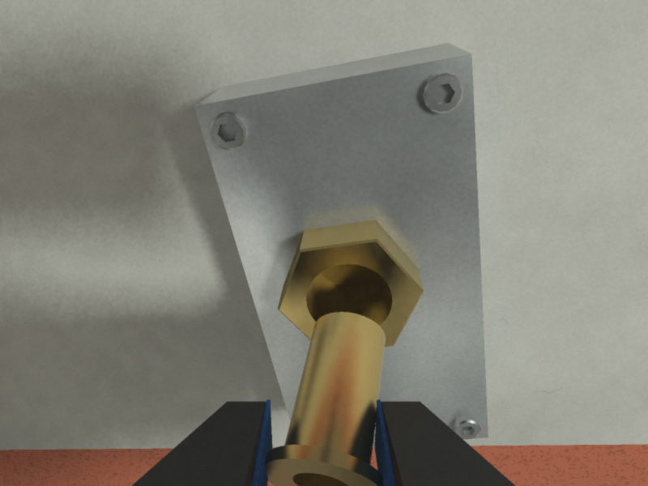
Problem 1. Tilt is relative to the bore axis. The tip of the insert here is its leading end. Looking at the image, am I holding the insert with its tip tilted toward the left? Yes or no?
No
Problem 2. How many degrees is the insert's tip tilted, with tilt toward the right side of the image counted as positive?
8°
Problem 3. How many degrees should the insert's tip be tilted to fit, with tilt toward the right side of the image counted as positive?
-8°
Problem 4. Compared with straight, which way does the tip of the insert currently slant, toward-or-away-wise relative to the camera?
Toward the camera
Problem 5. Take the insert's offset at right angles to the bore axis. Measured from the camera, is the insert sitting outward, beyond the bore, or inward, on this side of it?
Outward
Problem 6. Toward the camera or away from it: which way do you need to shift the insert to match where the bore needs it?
Toward
